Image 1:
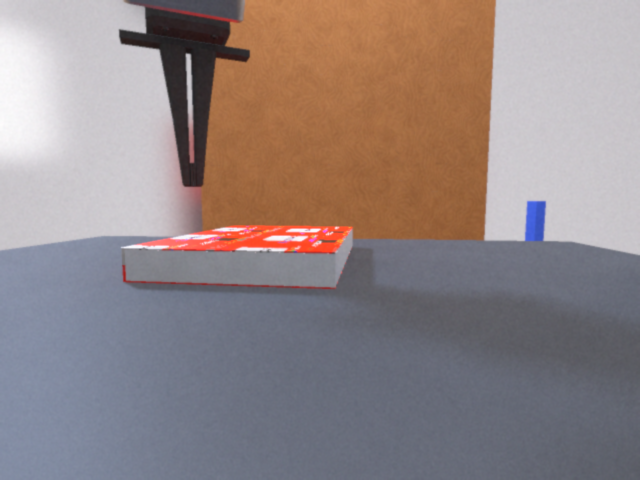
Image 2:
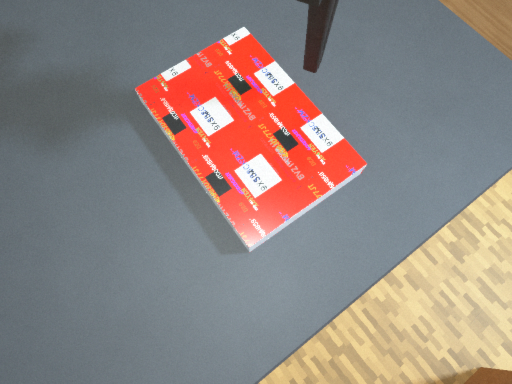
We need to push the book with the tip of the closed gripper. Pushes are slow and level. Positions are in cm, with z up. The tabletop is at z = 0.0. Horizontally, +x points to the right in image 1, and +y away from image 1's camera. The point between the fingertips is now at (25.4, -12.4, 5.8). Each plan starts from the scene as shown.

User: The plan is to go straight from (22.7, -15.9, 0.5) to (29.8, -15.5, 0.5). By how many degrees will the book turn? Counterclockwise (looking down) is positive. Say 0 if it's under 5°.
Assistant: 13

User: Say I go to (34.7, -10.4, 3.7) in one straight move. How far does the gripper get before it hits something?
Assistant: All the way

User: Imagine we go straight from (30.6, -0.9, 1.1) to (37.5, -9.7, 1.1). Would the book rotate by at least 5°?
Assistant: Yes

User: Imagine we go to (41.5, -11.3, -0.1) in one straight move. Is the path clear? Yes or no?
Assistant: No

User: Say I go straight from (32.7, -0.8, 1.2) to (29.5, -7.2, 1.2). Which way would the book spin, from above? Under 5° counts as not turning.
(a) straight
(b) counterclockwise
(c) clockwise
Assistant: b

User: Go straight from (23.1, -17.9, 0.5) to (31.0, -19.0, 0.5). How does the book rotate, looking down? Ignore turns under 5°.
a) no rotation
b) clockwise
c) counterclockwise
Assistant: c

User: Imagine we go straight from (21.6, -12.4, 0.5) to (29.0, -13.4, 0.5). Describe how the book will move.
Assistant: It slides along with almost no turn.

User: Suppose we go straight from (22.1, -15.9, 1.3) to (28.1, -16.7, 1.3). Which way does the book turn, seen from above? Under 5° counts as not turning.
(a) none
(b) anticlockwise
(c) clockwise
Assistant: b

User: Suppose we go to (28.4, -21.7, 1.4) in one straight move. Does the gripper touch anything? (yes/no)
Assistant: yes

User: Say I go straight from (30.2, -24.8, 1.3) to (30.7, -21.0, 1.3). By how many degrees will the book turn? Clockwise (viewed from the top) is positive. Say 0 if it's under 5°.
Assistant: 0

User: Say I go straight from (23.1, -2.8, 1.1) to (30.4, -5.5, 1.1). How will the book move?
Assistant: It slides, and turns clockwise by about 20° (seen from above).

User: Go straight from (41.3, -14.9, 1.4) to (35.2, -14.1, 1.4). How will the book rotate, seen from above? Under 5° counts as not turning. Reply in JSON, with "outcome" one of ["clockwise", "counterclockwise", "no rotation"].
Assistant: {"outcome": "no rotation"}

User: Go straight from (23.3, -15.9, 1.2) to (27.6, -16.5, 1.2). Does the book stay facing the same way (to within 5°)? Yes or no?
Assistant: No

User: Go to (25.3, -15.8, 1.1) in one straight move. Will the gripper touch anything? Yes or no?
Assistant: Yes
